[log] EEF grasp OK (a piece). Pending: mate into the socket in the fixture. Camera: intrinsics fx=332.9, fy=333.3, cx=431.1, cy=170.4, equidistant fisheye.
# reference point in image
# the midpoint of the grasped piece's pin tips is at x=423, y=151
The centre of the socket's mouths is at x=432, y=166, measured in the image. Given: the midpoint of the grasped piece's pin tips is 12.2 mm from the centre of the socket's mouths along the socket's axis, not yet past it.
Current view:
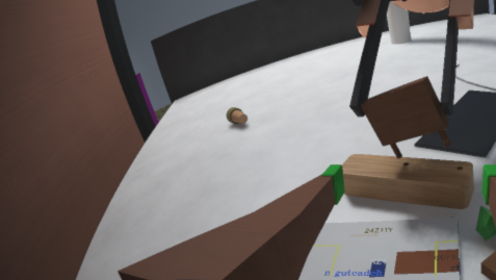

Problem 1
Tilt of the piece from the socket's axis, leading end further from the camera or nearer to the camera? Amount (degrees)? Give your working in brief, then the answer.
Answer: If it were straight, the piece would be seen about 60° from end-on
It's seen about 68° from end-on
Its rear end leans 68 - 60 = 8° further from the camera, so its leading end points nearer to the camera
Final answer: nearer, 8 deg
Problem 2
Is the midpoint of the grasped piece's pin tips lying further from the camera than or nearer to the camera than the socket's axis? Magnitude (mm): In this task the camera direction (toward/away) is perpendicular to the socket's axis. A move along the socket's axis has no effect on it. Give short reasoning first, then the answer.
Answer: Leading end at x=423, y=151, socket at x=432, y=166
Gap along the axis ≈ 12.2 mm
Pushed straight in, it lands at x=425, y=166
Its miss has a component of 0.7 px further from the camera
Scale that way ≈ 0.76 px/mm
Offset = 0.7 / 0.76 = 0.9 mm
Final answer: further, 0.9 mm
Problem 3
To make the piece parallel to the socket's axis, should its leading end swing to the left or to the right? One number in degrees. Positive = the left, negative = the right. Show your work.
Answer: Leading end at x=423, y=151
30 mm back along its center line: x=404, y=114
If it were straight, that would be at x=417, y=112
The difference has a component of 13.9 px to the left
At about 1.51 px/mm, that's 13.9 / 1.51 = 9.2 mm
Its rear end leans asin(9.2 / 30) = 18° that way, so its leading end points to the right
Final answer: 18
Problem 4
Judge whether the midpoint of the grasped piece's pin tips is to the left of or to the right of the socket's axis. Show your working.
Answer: Leading end at x=423, y=151, socket at x=432, y=166
Gap along the axis ≈ 12.2 mm
Pushed straight in, it lands at x=425, y=166
Its miss has a component of 6.9 px to the left
Scale that way ≈ 1.4 px/mm
Offset = 6.9 / 1.4 = 4.9 mm
Final answer: left
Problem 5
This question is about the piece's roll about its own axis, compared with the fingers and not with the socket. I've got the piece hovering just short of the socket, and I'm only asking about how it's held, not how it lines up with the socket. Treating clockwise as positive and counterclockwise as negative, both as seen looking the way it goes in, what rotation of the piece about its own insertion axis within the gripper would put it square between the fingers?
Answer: -9°
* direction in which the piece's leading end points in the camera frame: [0.41, 0.80, 0.43]
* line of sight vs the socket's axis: 57 deg
